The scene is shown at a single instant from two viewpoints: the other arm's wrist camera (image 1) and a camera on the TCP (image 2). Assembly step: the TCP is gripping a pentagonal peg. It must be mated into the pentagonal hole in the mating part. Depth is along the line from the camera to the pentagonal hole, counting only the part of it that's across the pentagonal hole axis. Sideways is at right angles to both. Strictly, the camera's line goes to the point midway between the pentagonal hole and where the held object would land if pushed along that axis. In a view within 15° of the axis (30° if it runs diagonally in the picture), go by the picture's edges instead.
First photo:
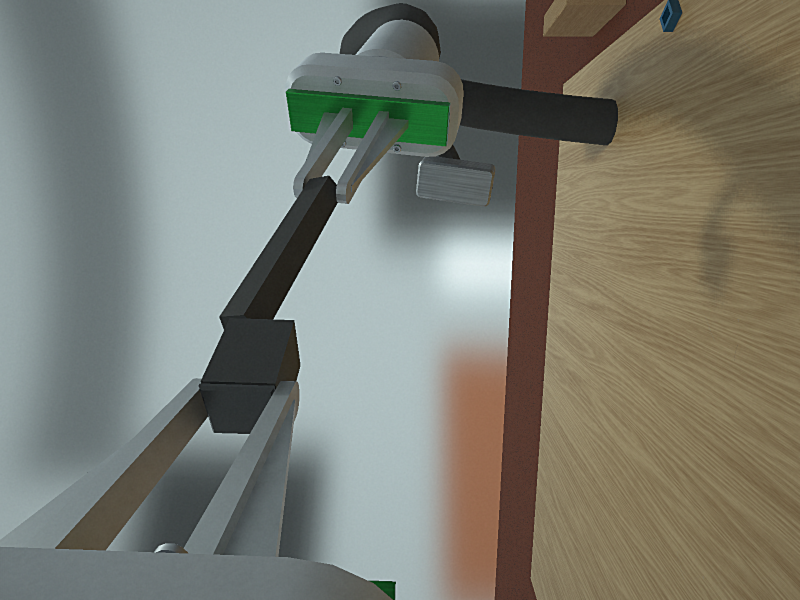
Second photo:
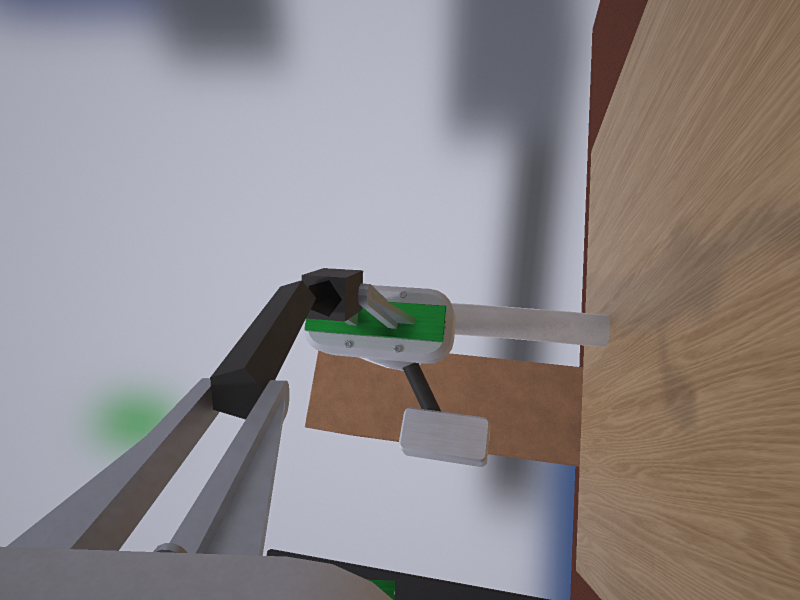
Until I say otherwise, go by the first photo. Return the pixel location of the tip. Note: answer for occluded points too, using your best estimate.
(241, 330)
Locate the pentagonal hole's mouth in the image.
(266, 342)
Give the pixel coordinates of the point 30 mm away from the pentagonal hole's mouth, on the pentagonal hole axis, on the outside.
(284, 290)
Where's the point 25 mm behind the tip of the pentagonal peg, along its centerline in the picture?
(269, 282)
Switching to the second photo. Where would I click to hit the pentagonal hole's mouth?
(323, 298)
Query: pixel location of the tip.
(296, 297)
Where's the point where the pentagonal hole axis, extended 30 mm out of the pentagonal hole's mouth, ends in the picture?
(298, 310)
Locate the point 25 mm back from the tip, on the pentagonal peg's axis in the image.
(285, 316)
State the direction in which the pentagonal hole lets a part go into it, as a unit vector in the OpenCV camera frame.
[0.20, -0.17, 0.97]
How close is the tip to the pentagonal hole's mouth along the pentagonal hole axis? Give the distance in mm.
6.6 mm
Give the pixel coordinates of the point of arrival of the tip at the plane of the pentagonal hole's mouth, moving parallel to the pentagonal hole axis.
(302, 295)
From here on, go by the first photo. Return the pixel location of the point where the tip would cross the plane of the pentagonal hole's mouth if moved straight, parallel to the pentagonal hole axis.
(236, 342)
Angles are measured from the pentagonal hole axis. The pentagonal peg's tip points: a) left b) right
a
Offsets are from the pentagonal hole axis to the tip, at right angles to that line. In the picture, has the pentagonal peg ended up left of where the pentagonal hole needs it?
Yes
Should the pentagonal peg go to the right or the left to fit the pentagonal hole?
It should go to the right.
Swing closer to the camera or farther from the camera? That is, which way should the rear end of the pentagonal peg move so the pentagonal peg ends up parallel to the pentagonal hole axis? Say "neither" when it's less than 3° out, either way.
Farther
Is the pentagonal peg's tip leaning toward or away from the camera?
It's leaning away from the camera.
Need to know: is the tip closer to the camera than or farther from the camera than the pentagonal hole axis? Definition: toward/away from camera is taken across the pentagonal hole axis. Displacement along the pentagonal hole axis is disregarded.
Farther
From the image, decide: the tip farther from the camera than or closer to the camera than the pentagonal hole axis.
Farther
